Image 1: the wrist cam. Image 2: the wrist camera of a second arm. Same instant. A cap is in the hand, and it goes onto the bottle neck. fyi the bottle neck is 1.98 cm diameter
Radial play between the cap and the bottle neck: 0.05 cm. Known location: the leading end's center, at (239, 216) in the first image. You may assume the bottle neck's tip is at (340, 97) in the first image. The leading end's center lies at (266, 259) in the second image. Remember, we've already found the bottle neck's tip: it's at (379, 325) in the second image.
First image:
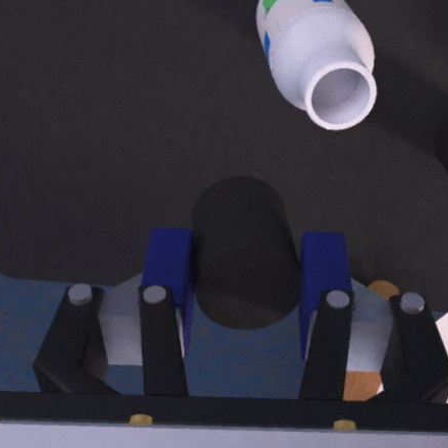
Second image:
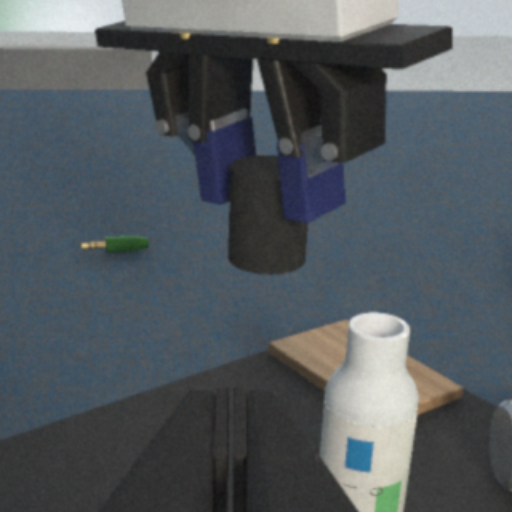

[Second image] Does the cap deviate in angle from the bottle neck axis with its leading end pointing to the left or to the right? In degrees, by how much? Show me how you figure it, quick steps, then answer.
Leading end at (266, 259)
30 mm back along its center line: (271, 168)
If it were straight, that would be at (271, 168)
The difference has a component of 0.0 px to the left
At about 3.29 px/mm, that's 0.0 / 3.29 = 0.0 mm
Its rear end leans asin(0.0 / 30) = 0° that way
Final answer: 0 degrees

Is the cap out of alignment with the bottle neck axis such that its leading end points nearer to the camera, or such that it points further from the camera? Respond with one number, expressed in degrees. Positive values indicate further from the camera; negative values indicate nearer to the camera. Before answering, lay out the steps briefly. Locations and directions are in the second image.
Leading end at (266, 259)
30 mm back along its center line: (271, 168)
If it were straight, that would be at (271, 168)
The difference has a component of 0.0 px further from the camera
At about 1.02 px/mm, that's 0.0 / 1.02 = 0.0 mm
Its rear end leans asin(0.0 / 30) = 0° that way
Final answer: 0
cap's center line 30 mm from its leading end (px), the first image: (249, 289)
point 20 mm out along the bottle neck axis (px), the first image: (357, 129)
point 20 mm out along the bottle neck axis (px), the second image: (385, 269)
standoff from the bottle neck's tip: 20.9 mm
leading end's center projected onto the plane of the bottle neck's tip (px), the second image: (263, 318)
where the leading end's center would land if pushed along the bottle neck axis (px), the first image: (233, 176)

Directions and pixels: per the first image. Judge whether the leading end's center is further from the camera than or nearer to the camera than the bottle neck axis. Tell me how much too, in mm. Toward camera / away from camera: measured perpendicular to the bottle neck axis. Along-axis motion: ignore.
further, 13.3 mm
